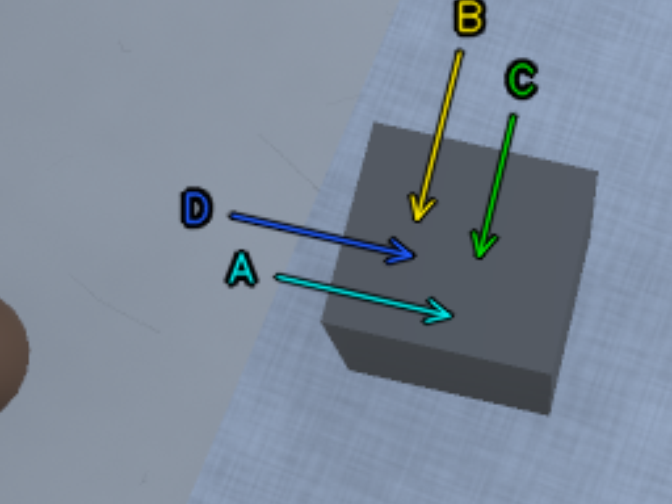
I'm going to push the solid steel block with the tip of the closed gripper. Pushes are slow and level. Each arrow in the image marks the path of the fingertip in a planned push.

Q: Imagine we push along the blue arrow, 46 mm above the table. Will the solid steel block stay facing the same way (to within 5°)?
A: Yes.

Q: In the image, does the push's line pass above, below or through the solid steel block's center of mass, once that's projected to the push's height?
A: Through it

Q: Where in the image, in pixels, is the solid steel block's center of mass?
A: (466, 276)

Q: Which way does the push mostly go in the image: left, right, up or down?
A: right

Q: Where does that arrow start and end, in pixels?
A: From (232, 215) to (410, 255)
